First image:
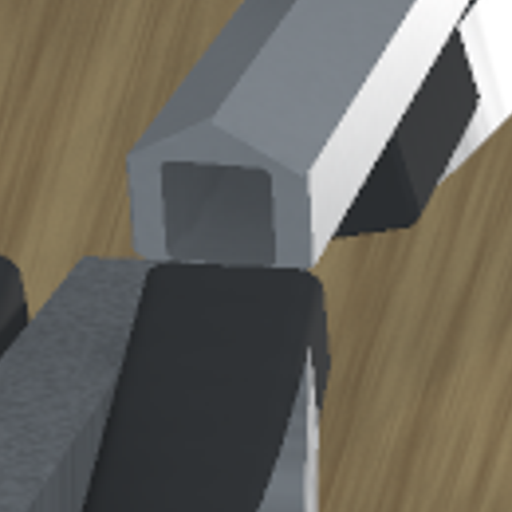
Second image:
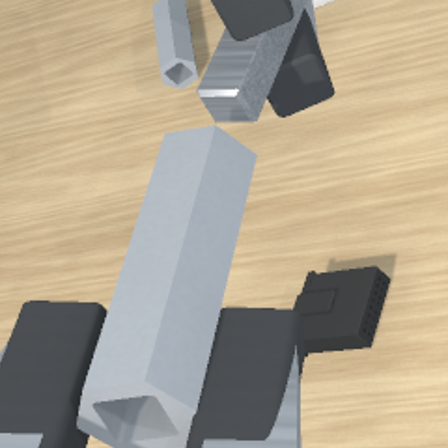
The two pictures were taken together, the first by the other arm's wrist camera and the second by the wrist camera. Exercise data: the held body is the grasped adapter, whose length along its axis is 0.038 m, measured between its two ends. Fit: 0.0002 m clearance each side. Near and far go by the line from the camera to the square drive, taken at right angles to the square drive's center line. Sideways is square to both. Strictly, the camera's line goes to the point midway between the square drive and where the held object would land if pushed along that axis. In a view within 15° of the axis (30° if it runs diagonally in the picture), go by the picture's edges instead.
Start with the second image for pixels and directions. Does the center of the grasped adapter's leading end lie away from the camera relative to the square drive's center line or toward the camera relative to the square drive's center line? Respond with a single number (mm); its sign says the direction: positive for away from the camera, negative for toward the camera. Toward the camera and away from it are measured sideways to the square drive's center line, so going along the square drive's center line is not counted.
-3.3
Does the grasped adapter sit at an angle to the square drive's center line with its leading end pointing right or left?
Left
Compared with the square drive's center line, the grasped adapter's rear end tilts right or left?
Right
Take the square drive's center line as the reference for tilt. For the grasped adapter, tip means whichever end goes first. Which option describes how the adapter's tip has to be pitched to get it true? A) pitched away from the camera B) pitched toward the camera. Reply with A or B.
B
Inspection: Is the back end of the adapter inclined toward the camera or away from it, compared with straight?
The back end is inclined 13.5° toward the camera.
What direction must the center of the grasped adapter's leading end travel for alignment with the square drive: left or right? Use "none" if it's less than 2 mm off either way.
none
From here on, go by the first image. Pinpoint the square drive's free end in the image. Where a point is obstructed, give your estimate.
(137, 309)
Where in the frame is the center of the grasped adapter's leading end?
(218, 214)
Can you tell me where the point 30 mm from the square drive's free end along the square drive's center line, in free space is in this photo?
(244, 158)
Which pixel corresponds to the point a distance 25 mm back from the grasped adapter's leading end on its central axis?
(341, 30)
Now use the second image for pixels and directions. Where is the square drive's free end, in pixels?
(225, 109)
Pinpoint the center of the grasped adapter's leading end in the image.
(207, 161)
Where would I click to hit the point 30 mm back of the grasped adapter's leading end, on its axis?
(153, 355)
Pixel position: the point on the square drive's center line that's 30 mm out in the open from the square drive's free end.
(138, 308)
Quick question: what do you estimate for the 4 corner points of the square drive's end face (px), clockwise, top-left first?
(198, 96), (235, 95), (251, 122), (215, 123)
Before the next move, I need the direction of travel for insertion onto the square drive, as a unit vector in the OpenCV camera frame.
[0.18, -0.75, 0.64]
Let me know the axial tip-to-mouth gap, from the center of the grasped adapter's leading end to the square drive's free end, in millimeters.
10.3 mm
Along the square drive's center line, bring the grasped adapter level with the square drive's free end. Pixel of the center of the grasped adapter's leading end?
(235, 97)
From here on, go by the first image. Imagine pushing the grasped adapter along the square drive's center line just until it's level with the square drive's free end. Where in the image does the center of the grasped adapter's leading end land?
(180, 270)
